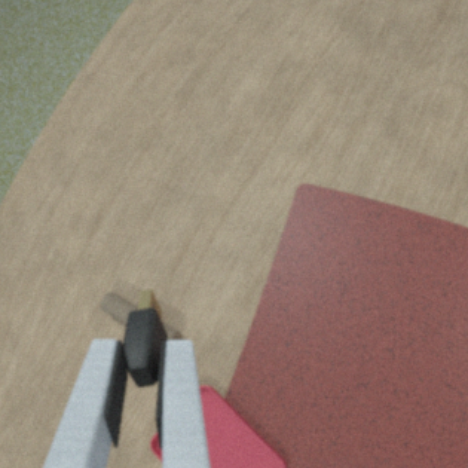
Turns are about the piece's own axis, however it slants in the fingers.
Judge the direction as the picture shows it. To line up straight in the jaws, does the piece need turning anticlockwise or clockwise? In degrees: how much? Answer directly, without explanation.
15 degrees clockwise

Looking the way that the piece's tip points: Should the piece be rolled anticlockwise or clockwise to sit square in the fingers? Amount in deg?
15 degrees clockwise

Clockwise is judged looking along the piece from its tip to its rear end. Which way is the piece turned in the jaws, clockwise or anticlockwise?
Clockwise

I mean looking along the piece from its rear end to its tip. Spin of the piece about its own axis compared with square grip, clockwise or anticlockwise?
Anticlockwise
